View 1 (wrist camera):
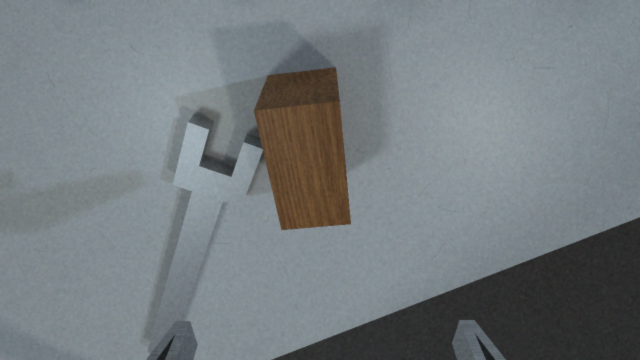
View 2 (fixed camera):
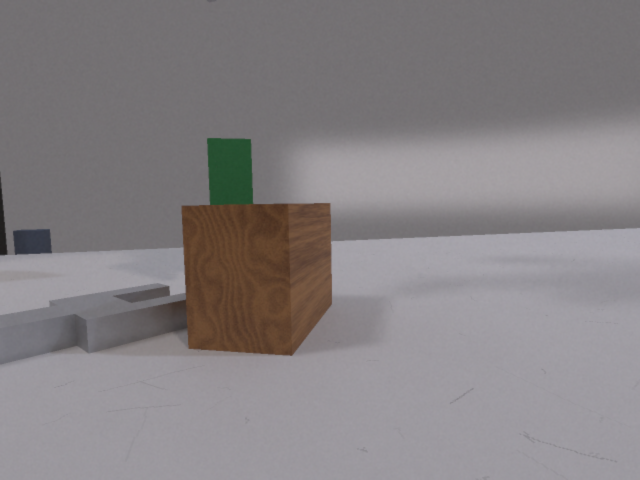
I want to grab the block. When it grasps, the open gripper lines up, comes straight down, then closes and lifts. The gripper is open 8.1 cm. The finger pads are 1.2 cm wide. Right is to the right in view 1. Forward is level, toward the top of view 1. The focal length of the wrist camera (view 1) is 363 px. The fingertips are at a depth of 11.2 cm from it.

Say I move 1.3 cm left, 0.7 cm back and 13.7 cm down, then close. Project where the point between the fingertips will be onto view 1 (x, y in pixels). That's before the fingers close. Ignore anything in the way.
[302, 144]

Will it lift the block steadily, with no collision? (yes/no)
yes
